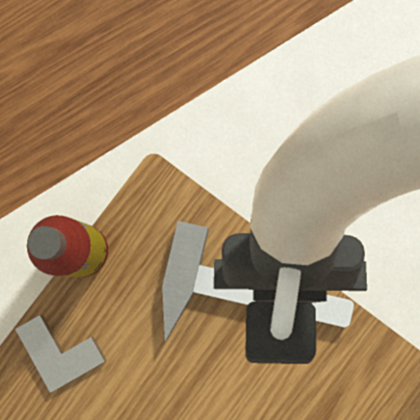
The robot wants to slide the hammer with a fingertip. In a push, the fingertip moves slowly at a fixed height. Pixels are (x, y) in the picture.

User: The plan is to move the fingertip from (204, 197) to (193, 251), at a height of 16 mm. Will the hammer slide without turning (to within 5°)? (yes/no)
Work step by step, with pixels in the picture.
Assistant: In the picture, it goes mostly down.
The center of mass is at (190, 273).
The push's line passes through the center of mass.
Pushing down, through the center of mass, slides it with almost no turn.
Answer: yes
